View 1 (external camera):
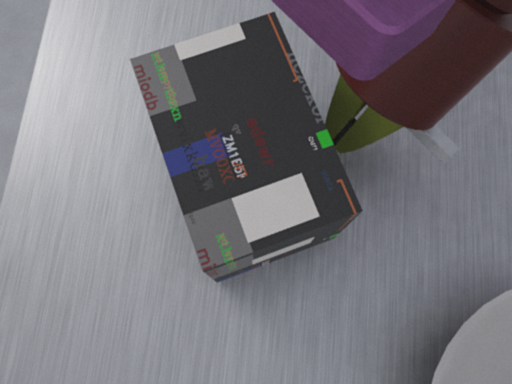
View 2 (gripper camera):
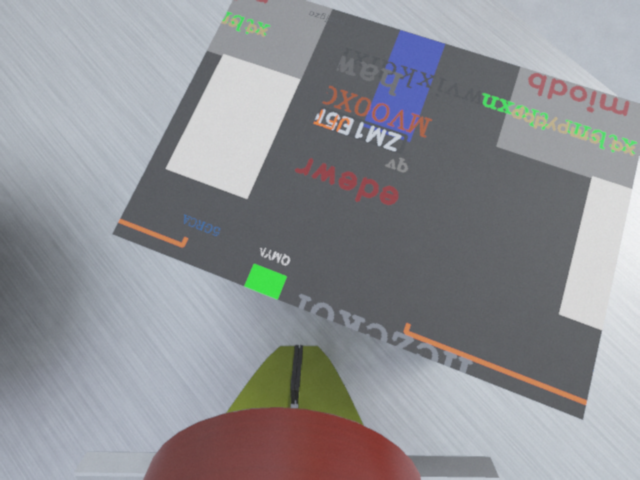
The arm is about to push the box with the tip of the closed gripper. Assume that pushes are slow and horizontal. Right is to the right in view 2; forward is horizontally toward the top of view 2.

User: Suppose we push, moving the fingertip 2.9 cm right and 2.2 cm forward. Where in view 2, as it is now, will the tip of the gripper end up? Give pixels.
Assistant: [371, 294]

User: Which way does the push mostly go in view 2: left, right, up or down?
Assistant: right

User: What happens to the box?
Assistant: It slides, and turns counterclockwise by about 15° (seen from above).
